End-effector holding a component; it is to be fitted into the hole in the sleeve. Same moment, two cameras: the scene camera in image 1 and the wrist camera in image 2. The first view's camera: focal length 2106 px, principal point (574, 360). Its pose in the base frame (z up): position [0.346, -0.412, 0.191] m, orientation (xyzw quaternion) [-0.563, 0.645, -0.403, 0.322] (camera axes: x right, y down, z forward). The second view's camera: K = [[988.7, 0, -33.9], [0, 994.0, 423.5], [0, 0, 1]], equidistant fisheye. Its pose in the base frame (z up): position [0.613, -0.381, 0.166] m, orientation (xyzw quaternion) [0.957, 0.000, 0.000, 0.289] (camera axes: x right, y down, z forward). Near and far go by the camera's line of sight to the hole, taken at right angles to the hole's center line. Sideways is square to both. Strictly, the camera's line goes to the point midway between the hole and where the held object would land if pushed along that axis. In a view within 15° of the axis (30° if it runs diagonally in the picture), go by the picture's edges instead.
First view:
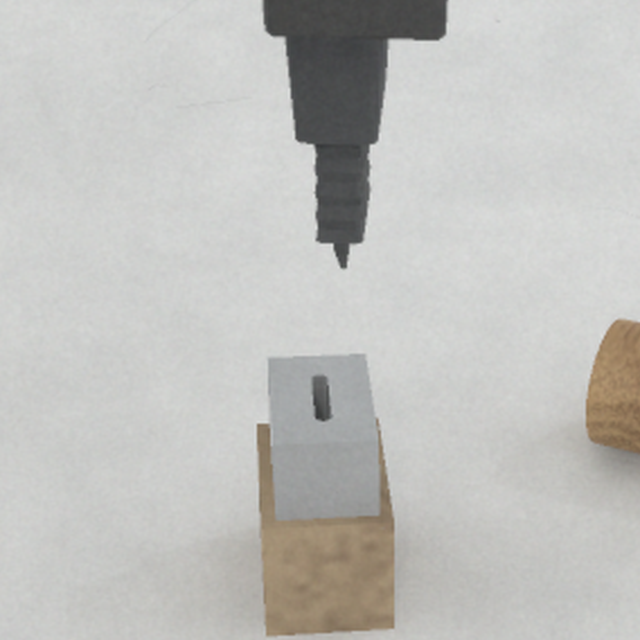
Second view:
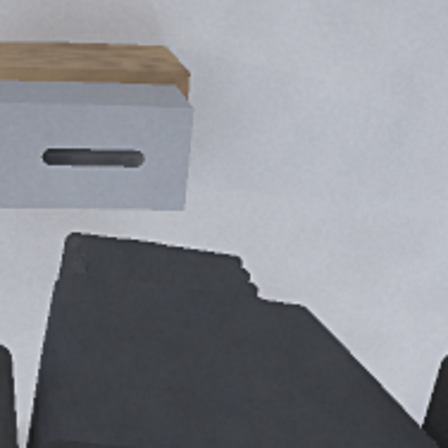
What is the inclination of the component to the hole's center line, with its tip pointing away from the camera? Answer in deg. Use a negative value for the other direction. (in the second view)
0
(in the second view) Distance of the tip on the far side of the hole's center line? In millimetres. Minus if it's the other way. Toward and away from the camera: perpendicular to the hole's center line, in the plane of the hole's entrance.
5
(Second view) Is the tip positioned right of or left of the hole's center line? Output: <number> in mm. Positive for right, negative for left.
2
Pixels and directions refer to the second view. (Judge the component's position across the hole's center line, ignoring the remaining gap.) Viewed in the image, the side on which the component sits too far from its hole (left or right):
Right
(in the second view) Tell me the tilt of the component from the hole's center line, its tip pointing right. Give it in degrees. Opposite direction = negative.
0
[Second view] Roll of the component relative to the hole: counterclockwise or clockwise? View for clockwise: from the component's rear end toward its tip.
clockwise
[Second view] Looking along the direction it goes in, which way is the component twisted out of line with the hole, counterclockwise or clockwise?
It's twisted 7° clockwise out of line.
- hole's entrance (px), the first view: (321, 397)
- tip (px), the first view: (344, 260)
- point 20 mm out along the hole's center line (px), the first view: (318, 280)
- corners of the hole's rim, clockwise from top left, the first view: (310, 375), (327, 375), (332, 420), (315, 420)
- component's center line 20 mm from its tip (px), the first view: (342, 137)
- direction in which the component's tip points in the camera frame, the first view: [-0.04, 0.88, 0.47]
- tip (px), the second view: (141, 244)
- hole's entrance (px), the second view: (93, 157)
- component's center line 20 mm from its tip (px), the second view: (170, 318)
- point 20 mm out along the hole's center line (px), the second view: (112, 208)
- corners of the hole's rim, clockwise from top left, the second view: (43, 148), (144, 150), (143, 167), (43, 165)
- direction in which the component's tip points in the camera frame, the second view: [0.00, -0.55, 0.83]
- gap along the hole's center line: 21 mm
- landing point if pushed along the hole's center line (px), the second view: (117, 185)
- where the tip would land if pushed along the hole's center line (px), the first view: (346, 384)
